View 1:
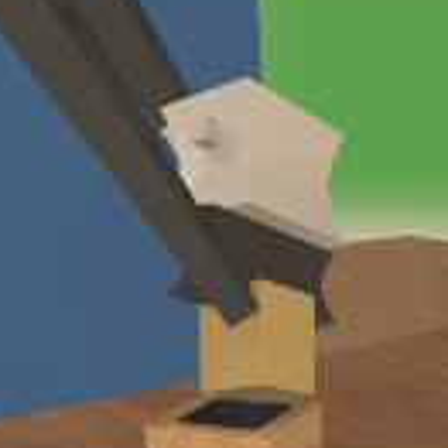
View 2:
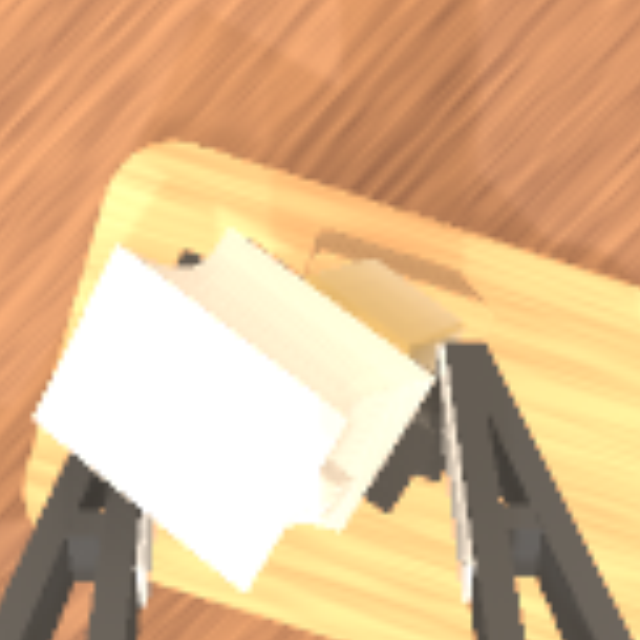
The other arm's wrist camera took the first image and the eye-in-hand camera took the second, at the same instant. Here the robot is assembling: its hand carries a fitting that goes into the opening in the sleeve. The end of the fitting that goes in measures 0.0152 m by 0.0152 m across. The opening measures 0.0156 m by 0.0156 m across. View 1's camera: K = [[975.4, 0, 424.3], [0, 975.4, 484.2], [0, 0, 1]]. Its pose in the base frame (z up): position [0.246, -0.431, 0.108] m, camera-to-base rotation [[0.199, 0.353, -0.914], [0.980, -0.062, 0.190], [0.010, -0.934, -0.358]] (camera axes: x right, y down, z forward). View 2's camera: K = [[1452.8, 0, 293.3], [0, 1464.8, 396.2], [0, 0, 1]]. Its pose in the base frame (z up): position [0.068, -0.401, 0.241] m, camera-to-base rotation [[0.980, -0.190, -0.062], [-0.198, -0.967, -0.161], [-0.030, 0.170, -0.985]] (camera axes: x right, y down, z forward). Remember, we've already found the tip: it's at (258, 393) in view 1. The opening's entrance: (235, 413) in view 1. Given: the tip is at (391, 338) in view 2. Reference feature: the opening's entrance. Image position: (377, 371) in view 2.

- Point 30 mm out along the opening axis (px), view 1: (225, 249)
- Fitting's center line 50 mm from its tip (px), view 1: (255, 128)
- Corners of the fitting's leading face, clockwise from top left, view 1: (201, 393), (262, 384), (314, 394), (255, 402)
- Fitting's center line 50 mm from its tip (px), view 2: (188, 416)
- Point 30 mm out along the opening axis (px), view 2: (384, 413)
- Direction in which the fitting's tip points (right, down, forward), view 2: [0.45, -0.18, 0.88]
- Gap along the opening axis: 4.2 mm
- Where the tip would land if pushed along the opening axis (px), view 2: (389, 334)
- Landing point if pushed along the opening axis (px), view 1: (259, 415)
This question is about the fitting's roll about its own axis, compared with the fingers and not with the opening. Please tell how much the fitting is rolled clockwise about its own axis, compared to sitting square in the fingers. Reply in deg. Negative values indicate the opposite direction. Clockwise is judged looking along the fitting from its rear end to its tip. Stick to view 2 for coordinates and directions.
32
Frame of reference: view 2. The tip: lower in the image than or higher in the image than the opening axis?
Higher
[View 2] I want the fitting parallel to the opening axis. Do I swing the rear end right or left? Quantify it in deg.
Right, 25 degrees
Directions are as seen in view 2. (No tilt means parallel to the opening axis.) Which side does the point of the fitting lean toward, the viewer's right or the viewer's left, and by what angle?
The viewer's right, 25°
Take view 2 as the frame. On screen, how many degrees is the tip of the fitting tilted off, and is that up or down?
2°, up
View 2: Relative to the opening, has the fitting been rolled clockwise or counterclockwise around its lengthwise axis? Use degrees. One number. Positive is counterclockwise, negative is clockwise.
-14
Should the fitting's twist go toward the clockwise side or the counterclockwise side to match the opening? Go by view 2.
counterclockwise
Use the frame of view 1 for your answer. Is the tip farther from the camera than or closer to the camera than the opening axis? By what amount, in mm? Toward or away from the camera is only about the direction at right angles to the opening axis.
Closer, 2.4 mm
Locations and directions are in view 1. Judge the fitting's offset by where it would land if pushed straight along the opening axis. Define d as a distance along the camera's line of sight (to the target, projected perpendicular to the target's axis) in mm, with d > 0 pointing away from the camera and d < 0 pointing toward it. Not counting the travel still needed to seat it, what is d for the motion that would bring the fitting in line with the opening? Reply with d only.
2.4
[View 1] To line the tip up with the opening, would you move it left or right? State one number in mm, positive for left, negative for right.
4.4
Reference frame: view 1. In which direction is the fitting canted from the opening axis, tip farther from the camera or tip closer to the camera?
Closer
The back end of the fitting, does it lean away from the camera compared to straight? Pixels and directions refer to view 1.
Yes
